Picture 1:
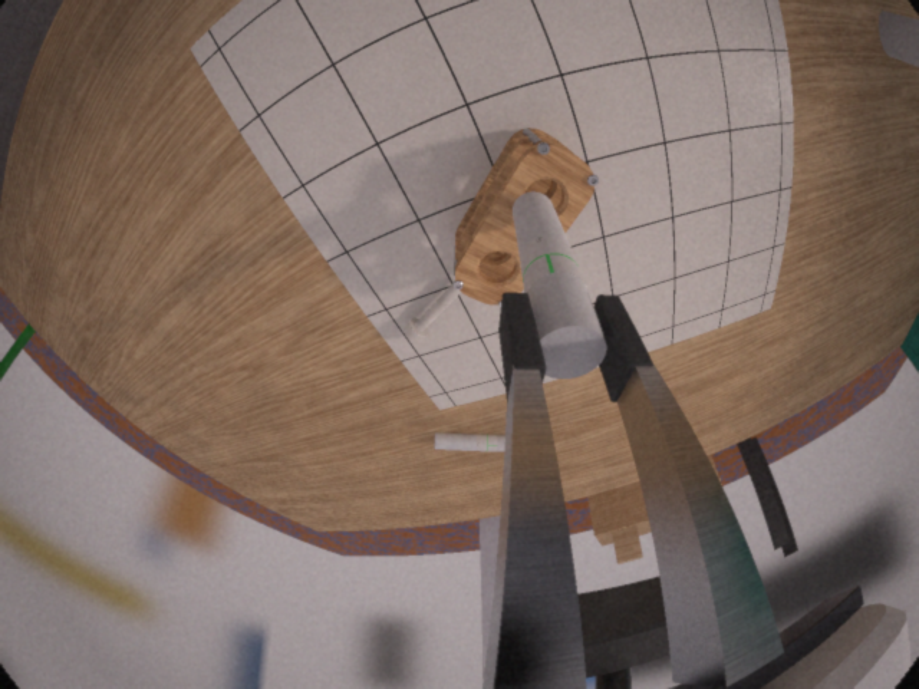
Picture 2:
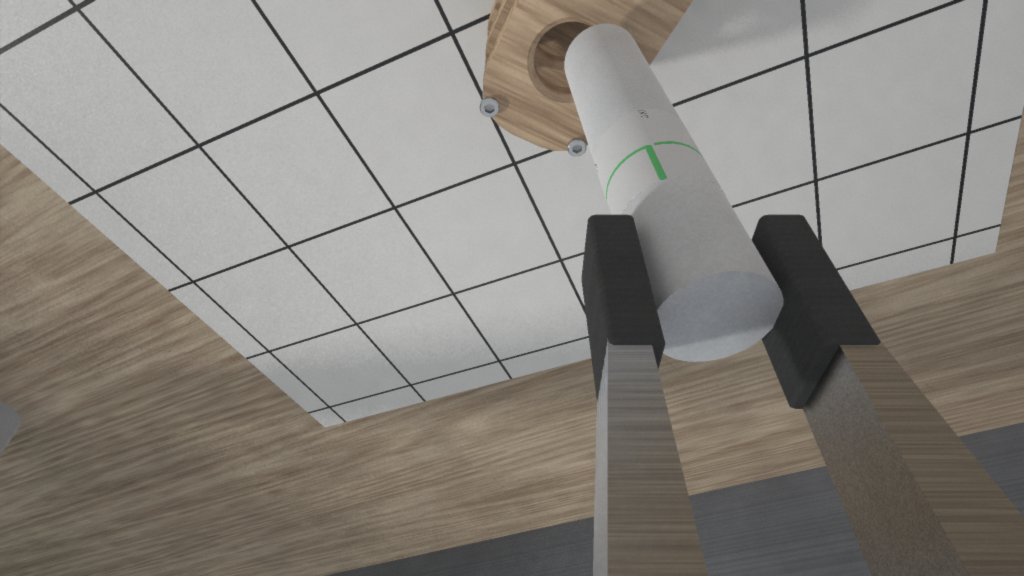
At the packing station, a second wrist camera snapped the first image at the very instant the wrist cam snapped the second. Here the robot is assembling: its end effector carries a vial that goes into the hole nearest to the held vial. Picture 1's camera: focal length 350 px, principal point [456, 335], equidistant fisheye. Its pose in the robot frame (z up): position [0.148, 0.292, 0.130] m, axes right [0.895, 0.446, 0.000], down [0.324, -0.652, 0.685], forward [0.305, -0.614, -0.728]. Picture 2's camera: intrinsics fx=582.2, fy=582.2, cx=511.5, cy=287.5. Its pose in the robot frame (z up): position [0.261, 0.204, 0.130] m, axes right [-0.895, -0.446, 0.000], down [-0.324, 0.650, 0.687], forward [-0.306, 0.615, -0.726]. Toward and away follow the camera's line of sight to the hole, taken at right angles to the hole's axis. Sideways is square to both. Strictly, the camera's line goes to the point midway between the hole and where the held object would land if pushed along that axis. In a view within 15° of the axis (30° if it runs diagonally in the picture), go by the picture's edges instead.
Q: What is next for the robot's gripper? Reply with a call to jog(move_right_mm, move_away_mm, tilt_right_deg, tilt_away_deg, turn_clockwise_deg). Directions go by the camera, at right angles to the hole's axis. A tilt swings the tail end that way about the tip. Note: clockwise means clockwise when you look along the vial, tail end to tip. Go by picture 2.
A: jog(-8.1, 1.0, -4, -2, 0)
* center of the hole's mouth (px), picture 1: [545, 199]
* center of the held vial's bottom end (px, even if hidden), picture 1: [532, 210]
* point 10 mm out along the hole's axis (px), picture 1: [549, 207]
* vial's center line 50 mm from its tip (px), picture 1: [547, 261]
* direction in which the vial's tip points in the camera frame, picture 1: [0.07, -0.68, 0.73]
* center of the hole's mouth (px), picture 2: [570, 62]
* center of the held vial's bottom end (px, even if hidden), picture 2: [600, 60]
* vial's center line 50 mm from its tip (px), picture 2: [643, 156]
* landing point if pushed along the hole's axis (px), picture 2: [597, 50]
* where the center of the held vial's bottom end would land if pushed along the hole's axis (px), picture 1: [530, 204]
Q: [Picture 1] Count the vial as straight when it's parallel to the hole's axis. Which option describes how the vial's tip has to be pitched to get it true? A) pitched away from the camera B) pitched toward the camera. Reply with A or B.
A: B
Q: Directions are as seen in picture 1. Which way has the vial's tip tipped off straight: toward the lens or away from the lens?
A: Away from the lens, by 2°.
